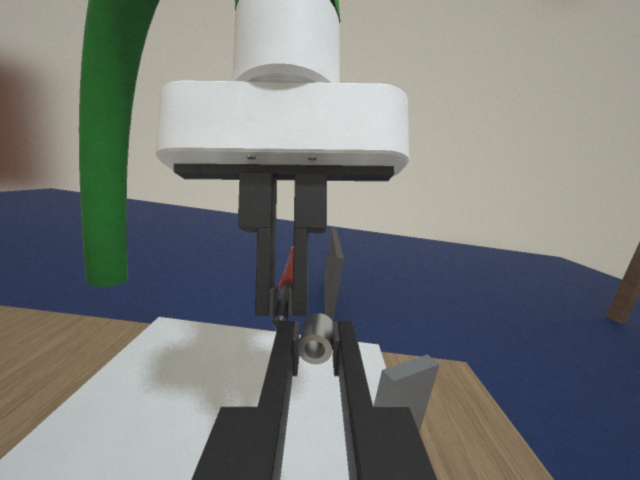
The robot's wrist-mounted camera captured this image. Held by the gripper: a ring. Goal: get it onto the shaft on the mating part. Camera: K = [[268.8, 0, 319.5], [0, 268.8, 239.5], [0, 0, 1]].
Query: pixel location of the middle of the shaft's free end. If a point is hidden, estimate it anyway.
(279, 324)
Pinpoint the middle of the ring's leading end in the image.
(319, 326)
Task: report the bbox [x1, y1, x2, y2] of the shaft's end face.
[274, 319, 284, 328]
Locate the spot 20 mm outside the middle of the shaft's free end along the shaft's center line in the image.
(273, 348)
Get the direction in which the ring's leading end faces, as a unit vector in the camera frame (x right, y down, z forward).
[0.11, -0.26, 0.96]
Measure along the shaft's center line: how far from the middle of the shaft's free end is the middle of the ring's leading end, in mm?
1.1 mm
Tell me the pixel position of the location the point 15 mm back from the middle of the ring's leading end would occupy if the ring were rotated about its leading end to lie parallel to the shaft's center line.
(319, 344)
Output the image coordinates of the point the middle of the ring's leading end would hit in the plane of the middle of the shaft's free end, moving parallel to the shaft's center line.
(319, 325)
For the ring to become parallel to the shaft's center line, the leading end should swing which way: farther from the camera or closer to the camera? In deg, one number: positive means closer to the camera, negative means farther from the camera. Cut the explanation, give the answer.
-1.0
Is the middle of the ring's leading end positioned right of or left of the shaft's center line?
Right
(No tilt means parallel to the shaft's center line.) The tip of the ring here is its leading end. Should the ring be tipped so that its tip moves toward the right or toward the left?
Its tip should move toward the left.
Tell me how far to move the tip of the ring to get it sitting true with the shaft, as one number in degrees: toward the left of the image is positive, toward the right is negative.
6.7°
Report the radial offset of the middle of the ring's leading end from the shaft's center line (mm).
21.6 mm
